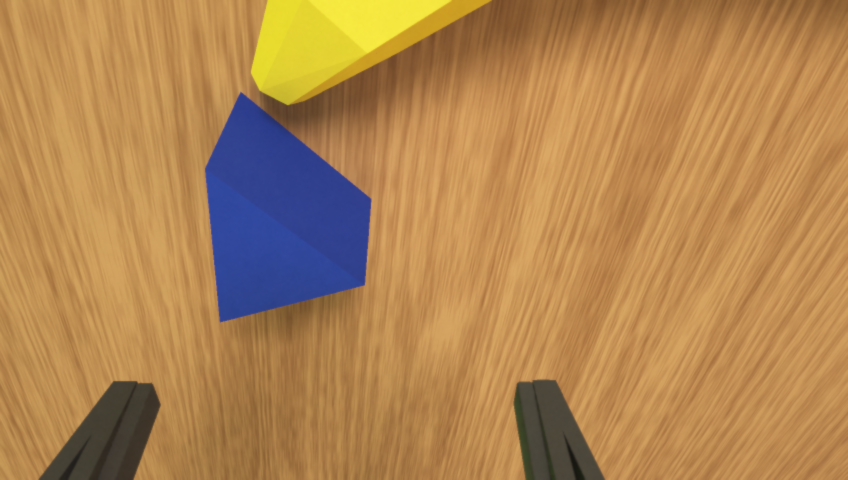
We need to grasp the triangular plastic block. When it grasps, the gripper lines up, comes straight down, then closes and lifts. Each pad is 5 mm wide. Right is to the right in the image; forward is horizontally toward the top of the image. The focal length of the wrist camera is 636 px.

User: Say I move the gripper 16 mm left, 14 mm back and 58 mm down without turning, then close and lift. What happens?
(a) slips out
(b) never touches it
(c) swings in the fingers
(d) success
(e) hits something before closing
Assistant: d

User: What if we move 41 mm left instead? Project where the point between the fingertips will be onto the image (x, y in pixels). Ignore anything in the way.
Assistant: (62, 396)

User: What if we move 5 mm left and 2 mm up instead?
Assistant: (302, 401)

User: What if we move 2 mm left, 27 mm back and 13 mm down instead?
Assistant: (344, 426)

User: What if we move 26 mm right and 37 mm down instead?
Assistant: (486, 237)
